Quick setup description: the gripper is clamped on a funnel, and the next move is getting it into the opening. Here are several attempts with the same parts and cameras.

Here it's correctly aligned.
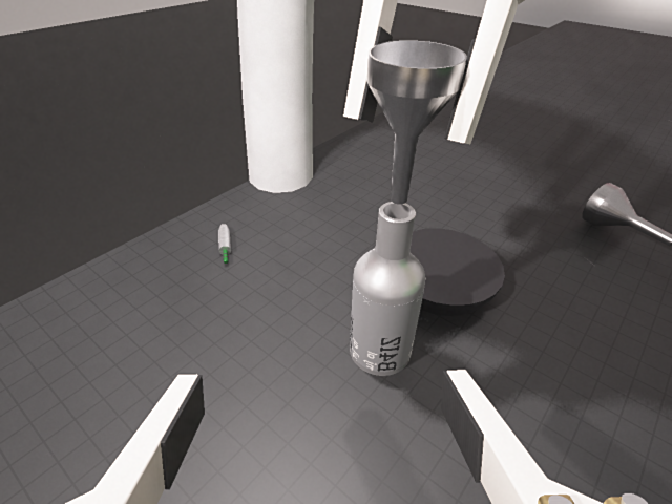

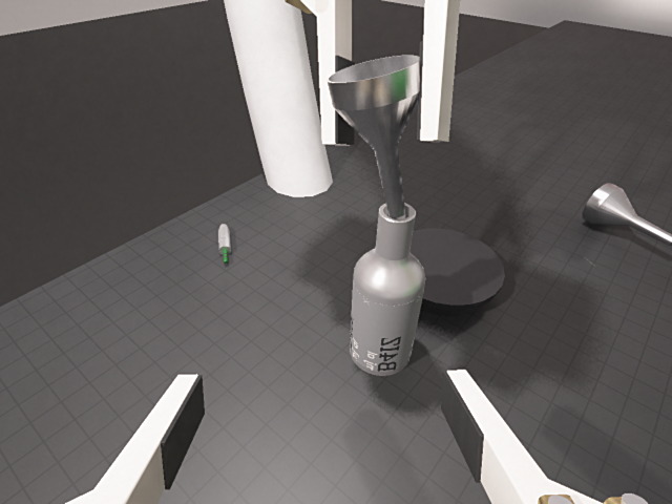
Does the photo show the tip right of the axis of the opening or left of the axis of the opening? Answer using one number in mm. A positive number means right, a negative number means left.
0.0

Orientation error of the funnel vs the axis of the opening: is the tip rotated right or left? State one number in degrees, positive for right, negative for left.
15

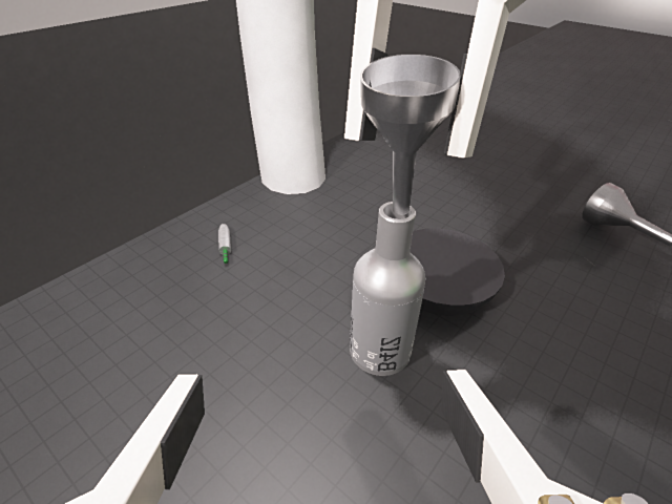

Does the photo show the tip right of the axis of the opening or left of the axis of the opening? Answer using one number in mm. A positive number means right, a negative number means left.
1.6

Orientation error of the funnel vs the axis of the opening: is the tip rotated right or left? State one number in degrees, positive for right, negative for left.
3

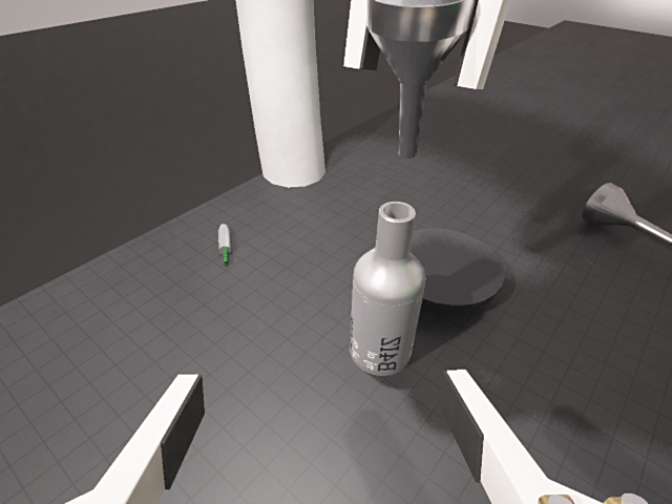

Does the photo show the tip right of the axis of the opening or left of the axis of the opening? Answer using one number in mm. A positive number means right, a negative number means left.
1.4

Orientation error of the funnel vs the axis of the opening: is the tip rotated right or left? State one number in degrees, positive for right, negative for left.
2

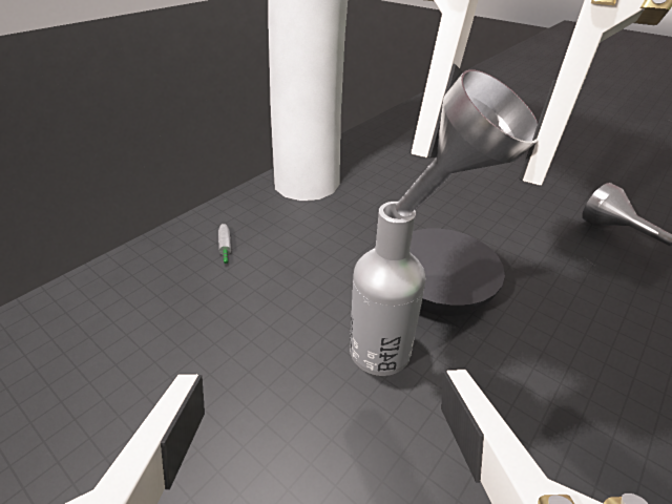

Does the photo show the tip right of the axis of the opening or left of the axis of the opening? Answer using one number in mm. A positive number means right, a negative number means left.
2.3

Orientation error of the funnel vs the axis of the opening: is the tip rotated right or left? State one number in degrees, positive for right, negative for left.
-28

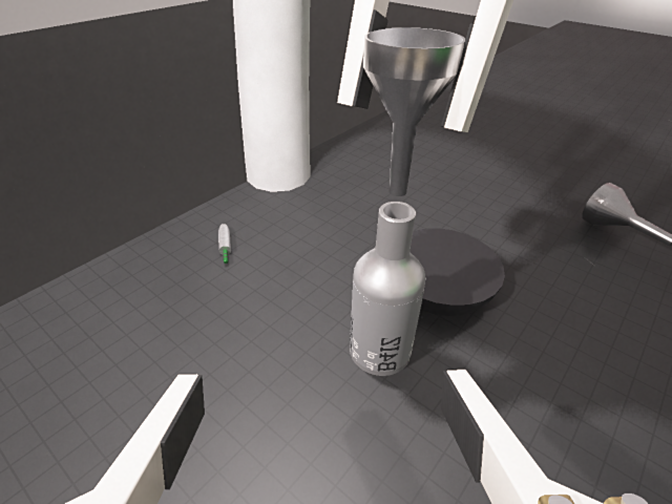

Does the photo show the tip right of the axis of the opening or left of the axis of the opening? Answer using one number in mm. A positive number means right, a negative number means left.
-0.9

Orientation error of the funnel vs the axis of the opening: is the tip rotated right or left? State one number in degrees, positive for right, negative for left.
1

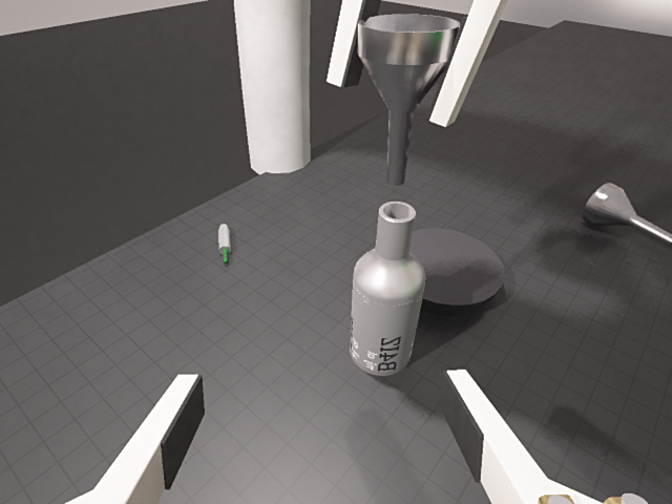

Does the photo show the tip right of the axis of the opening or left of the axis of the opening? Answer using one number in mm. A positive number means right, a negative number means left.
-2.4

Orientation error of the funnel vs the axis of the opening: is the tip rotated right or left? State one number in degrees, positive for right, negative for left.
2

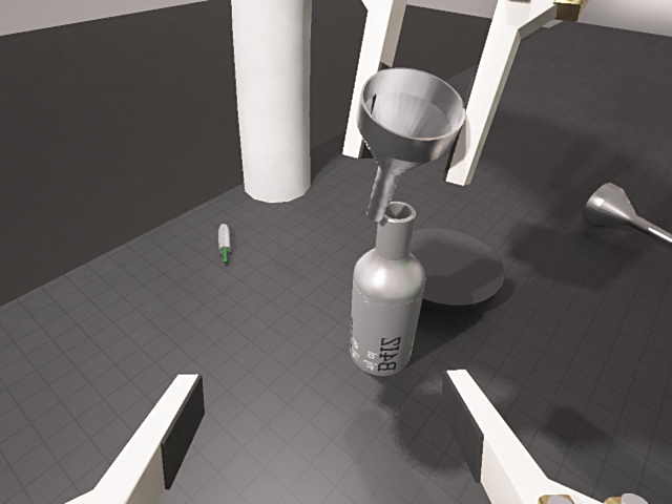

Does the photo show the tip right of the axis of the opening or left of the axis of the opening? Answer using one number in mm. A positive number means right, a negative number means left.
-10.1

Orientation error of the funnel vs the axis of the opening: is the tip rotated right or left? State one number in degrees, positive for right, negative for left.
-9
